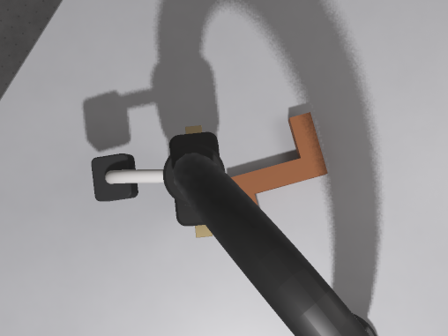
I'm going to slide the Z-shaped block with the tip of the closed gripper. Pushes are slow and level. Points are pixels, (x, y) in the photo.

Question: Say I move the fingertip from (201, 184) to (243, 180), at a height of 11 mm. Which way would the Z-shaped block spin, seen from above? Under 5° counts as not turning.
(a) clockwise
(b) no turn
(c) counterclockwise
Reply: b
